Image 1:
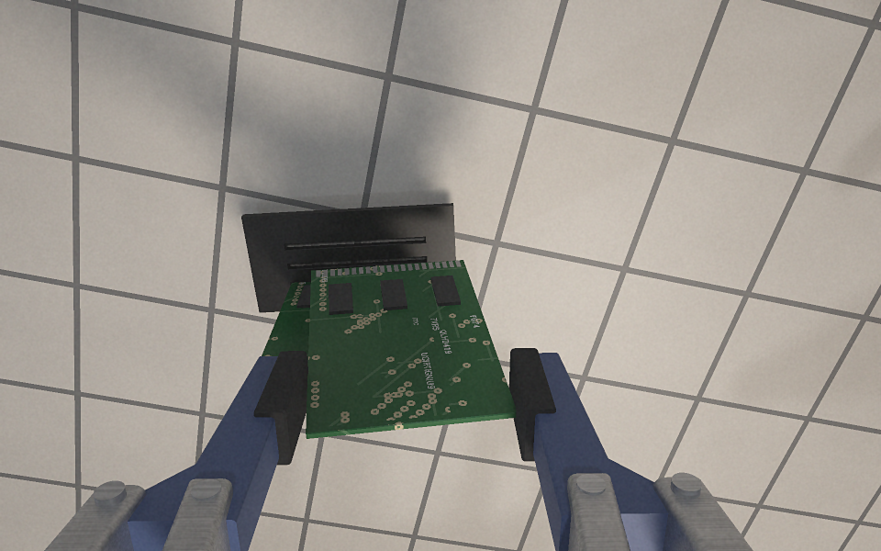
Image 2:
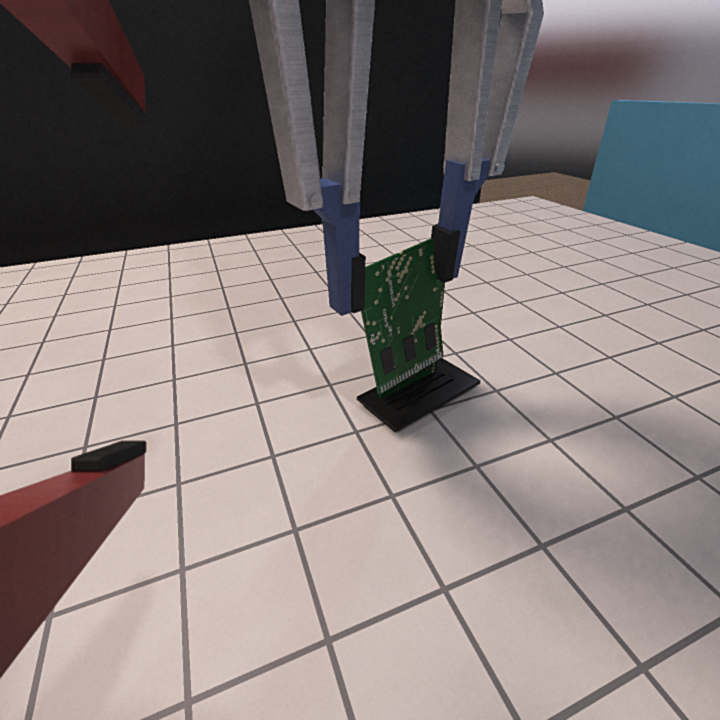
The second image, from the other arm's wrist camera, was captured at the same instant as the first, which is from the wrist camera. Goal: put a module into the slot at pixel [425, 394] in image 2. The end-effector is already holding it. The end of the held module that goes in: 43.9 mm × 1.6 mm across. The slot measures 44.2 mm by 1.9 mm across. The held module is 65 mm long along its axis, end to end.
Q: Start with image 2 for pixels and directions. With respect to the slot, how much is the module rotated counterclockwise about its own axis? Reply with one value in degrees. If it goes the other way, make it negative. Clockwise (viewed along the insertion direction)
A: -3

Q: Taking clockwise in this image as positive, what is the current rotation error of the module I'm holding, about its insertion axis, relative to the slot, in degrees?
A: +3°

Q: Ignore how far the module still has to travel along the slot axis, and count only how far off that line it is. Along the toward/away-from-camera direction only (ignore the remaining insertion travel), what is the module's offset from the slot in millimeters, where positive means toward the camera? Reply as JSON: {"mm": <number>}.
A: {"mm": 8}

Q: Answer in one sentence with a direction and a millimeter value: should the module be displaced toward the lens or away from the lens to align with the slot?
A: It should be displaced 8 mm away from the lens.

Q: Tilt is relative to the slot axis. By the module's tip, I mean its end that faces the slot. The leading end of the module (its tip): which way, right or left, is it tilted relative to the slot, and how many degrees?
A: Right, 9°

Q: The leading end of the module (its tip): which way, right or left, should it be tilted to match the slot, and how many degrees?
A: Left, 9°

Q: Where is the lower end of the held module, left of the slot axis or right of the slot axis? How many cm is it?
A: 0.8 cm left

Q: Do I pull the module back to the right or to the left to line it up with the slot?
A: right
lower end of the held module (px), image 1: (388, 267)
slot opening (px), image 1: (355, 243)
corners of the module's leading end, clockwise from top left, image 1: (312, 270), (462, 259), (462, 264), (312, 275)
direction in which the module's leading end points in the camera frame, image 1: [-0.15, -0.51, 0.85]
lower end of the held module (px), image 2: (411, 374)
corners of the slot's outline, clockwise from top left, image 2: (394, 409), (451, 378), (453, 380), (397, 411)
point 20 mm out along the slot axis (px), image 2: (427, 364)
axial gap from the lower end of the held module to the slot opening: 1.9 cm
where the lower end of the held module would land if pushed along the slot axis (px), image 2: (410, 402)
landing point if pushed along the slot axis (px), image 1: (391, 241)
